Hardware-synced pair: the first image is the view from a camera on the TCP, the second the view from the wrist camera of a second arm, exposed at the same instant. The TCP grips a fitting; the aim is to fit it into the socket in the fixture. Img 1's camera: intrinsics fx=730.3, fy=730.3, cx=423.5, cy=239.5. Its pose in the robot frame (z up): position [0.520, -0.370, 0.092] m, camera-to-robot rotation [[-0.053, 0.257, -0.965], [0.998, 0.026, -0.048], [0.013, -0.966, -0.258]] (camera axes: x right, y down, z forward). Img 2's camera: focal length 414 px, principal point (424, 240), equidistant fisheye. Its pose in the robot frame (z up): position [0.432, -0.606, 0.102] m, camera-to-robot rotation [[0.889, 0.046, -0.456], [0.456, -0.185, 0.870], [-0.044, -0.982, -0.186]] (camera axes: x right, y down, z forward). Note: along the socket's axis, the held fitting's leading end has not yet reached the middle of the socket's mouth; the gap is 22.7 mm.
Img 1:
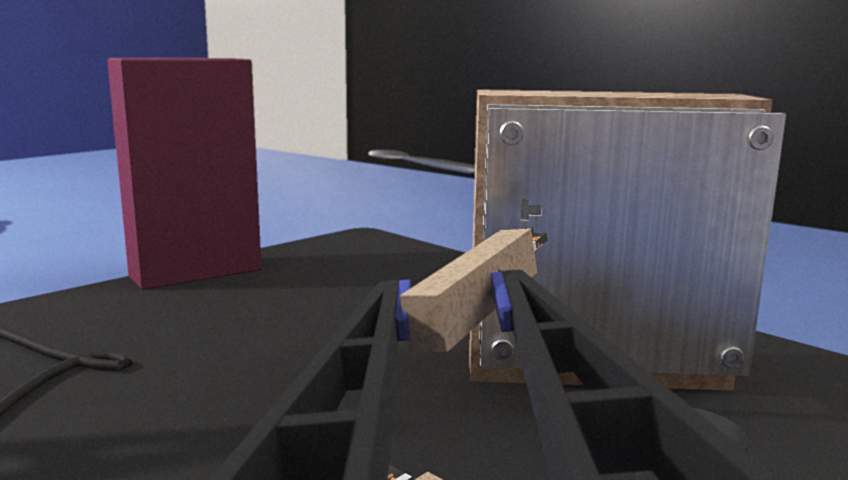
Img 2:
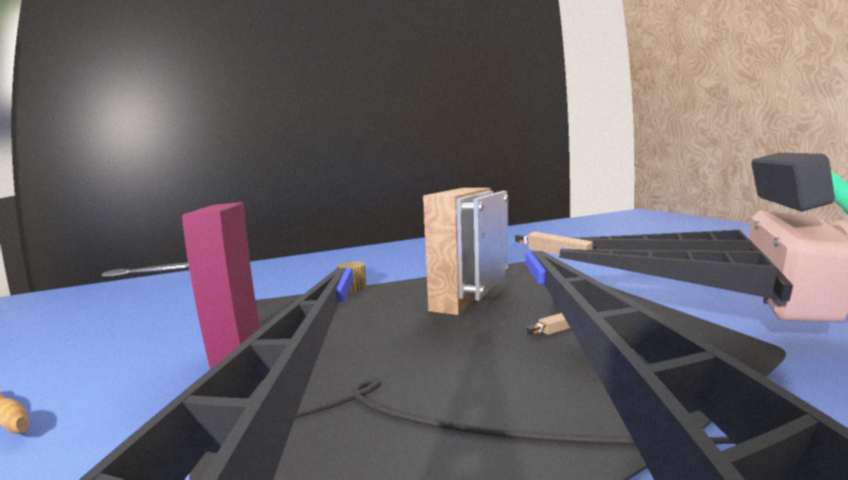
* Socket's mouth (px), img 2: (483, 234)
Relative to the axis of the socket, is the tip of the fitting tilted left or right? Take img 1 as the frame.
Right
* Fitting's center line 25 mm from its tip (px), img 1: (494, 270)
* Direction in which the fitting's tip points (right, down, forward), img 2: [-0.62, -0.15, 0.77]
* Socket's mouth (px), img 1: (531, 210)
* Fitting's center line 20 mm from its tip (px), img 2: (542, 242)
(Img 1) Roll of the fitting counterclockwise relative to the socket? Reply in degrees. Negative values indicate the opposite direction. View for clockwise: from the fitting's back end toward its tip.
11
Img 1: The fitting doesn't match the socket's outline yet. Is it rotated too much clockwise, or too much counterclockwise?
It's rotated too much counterclockwise.
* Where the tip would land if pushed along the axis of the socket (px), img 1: (528, 213)
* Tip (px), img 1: (537, 236)
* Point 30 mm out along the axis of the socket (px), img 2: (528, 236)
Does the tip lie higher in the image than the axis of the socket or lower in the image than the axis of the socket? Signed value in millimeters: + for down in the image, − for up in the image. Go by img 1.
0.8
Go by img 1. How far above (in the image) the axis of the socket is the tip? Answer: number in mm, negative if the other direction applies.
-0.8
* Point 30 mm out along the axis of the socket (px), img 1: (544, 242)
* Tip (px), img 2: (516, 237)
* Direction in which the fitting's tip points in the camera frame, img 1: [0.46, -0.25, 0.85]
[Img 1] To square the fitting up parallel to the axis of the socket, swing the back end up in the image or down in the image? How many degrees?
1° up
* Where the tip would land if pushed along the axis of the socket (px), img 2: (483, 235)
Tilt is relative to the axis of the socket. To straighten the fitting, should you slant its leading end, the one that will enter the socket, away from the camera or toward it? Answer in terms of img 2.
toward
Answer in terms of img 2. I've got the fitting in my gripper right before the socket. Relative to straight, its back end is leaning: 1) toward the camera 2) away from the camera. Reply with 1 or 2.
1
